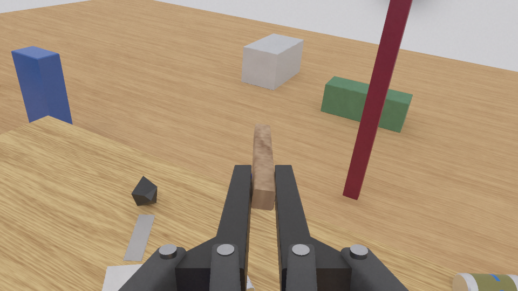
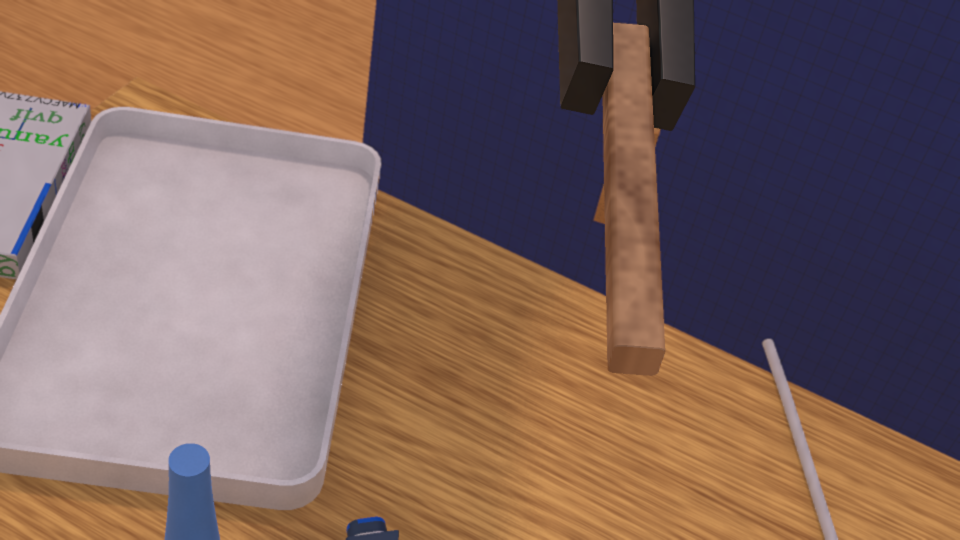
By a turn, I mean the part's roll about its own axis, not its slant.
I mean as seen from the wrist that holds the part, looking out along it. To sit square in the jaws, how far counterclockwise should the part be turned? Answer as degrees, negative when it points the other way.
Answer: 9
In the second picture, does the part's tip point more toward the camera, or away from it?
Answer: Toward
